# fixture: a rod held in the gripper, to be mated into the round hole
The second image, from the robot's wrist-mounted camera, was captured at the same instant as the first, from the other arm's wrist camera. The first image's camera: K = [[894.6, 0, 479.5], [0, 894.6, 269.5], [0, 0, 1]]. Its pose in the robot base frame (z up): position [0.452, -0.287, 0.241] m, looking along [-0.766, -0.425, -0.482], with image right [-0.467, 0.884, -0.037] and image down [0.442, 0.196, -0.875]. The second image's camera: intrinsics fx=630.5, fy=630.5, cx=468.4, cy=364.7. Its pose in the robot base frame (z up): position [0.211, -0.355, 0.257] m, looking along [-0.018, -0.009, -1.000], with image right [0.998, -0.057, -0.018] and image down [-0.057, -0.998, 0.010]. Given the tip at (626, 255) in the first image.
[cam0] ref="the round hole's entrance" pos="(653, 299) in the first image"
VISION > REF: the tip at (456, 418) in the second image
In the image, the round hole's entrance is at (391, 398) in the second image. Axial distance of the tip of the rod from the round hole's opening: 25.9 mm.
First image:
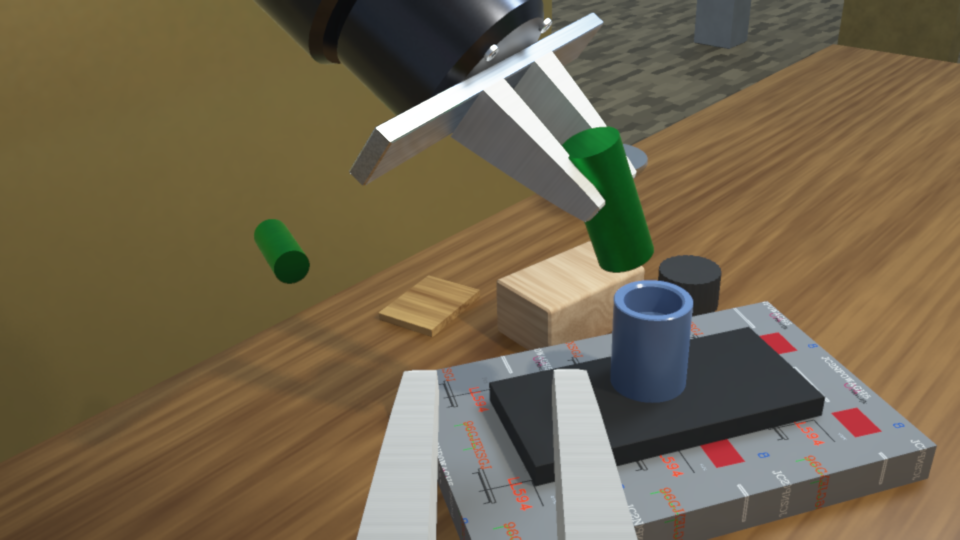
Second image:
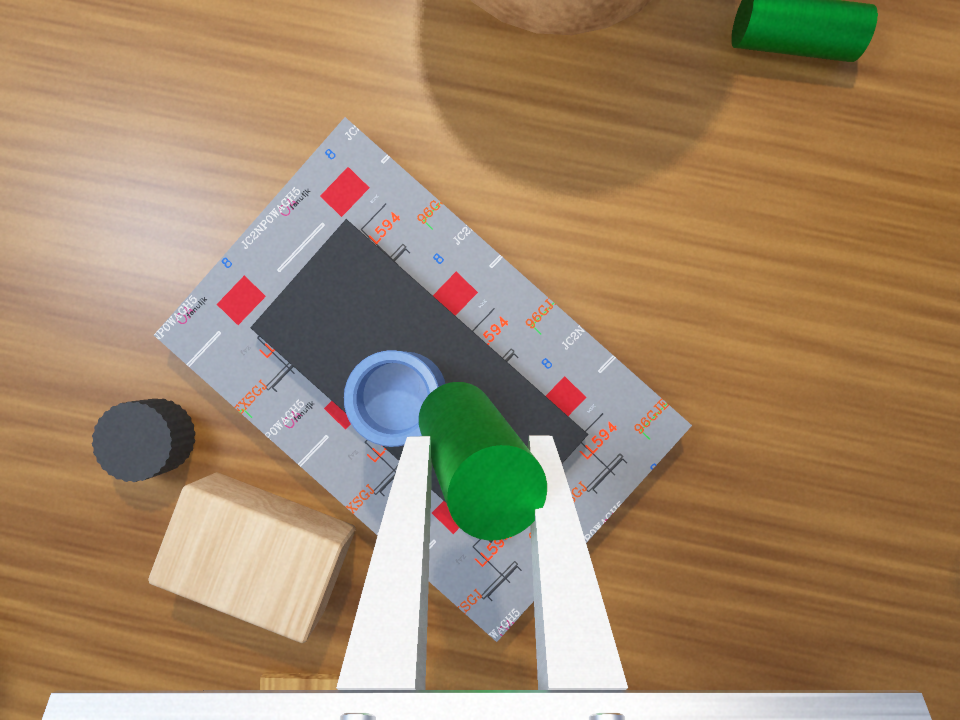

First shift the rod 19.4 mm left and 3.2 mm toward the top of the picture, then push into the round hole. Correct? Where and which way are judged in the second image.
Not yet. Swing the rod's back end 12° left and 13° toward the top of the picture, pivoting on its tip. Then make that move, and push it straight in.
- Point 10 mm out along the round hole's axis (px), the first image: (654, 274)
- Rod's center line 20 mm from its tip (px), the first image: (609, 204)
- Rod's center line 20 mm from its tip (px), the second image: (472, 448)
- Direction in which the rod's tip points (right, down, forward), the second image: [-0.20, -0.24, 0.95]
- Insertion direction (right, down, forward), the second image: [0.02, -0.01, 1.00]
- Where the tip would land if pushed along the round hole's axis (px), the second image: (459, 409)
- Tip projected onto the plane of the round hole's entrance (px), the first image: (622, 322)
